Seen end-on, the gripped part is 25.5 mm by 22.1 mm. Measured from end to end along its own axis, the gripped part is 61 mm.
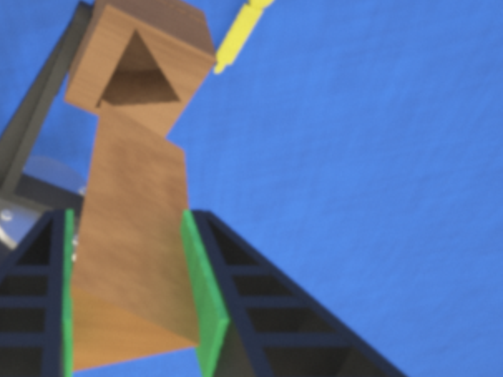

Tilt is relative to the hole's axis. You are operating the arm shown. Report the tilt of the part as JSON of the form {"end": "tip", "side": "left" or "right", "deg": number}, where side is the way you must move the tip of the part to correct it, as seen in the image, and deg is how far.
{"end": "tip", "side": "left", "deg": 2}
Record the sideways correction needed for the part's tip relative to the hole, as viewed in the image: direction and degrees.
Left, 2°
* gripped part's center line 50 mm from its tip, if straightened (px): [127, 298]
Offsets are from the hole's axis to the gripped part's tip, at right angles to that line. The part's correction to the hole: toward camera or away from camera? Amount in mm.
Toward camera, 4.3 mm.
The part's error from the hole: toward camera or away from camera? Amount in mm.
Away from camera, 4.3 mm.
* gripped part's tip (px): [127, 146]
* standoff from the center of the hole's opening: 26.6 mm
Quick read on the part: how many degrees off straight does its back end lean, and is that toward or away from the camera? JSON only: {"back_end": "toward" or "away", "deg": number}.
{"back_end": "toward", "deg": 3}
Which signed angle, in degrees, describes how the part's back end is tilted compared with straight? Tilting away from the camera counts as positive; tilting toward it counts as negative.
-3°
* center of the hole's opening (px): [136, 81]
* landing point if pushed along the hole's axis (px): [127, 95]
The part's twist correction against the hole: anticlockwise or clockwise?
The twist correction is clockwise.
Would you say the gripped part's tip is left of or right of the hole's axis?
left
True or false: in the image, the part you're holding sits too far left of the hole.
True
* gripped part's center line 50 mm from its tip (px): [117, 289]
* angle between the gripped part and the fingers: 10°
